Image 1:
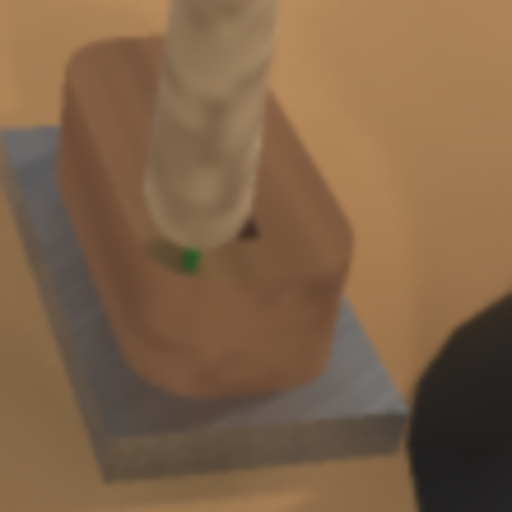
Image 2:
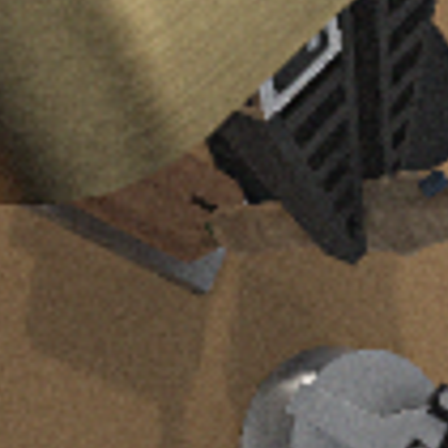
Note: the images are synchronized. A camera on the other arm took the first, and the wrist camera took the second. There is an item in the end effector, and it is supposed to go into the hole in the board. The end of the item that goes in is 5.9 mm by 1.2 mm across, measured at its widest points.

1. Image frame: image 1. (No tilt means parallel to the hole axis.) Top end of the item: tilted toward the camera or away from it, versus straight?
Toward
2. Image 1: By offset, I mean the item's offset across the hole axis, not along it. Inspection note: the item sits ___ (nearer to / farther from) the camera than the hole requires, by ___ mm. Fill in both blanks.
Nearer to, 6.3 mm
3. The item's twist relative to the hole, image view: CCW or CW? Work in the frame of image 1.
CW
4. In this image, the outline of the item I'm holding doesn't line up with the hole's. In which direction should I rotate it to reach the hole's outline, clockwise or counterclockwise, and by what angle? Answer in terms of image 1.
Counterclockwise, 18°.
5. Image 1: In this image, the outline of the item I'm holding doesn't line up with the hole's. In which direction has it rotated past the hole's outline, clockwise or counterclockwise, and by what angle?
Clockwise, 18°.
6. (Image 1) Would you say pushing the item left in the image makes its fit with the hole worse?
Yes
